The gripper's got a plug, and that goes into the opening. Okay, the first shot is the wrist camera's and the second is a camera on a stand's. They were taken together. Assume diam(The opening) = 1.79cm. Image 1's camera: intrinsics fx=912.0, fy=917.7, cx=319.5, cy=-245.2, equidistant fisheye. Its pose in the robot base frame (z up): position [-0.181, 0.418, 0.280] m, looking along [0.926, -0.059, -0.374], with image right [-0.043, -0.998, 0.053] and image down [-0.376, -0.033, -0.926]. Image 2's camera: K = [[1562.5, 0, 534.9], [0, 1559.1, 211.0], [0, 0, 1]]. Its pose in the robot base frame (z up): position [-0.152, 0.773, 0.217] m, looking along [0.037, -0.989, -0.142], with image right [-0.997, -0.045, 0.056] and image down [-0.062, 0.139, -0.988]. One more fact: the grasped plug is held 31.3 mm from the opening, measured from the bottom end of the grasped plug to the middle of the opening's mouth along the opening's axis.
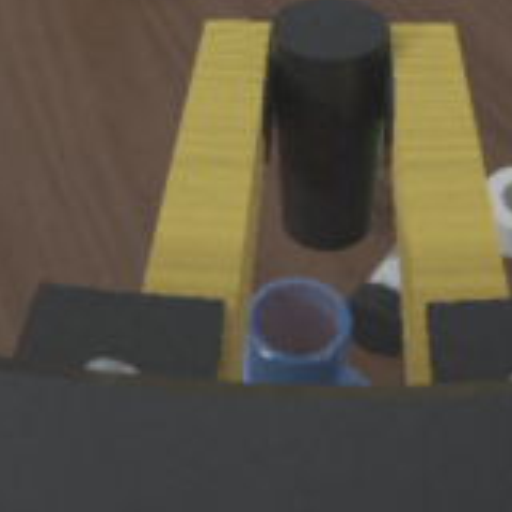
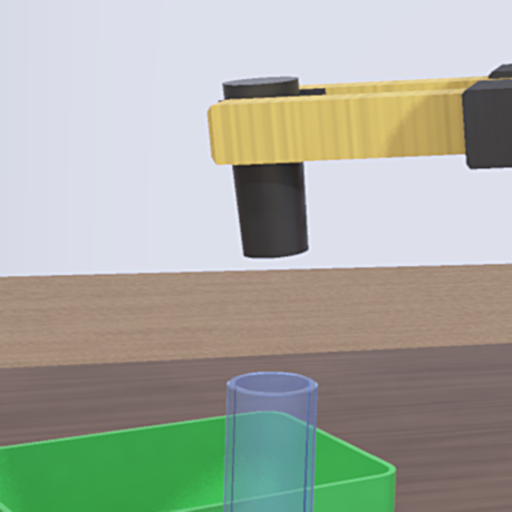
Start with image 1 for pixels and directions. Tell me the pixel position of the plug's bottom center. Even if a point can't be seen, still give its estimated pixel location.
(326, 220)

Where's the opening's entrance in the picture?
(297, 318)

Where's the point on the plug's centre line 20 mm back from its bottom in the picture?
(328, 134)

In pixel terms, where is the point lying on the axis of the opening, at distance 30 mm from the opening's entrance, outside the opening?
(303, 229)

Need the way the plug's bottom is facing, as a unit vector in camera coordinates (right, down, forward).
[-0.01, 0.96, 0.27]

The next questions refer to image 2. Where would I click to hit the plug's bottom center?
(276, 252)

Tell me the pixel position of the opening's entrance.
(272, 382)

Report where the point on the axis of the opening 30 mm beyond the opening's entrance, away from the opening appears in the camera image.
(276, 260)

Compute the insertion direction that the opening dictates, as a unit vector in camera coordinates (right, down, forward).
[-0.06, 0.99, 0.14]

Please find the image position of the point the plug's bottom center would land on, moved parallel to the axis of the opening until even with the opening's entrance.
(271, 378)

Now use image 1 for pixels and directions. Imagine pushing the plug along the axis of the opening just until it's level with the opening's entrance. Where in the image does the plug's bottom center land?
(317, 314)

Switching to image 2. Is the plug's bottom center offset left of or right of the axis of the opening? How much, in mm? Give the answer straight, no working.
0 mm

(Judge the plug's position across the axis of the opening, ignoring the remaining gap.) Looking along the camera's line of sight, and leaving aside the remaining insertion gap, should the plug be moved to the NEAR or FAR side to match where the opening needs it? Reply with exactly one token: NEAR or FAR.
NEAR

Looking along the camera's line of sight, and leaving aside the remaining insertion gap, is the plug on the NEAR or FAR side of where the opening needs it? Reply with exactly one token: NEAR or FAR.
FAR

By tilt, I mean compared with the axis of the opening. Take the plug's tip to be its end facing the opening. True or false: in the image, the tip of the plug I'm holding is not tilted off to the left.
True

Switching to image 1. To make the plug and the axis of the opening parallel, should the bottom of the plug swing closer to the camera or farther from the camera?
Farther

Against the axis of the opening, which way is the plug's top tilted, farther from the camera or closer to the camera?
Farther
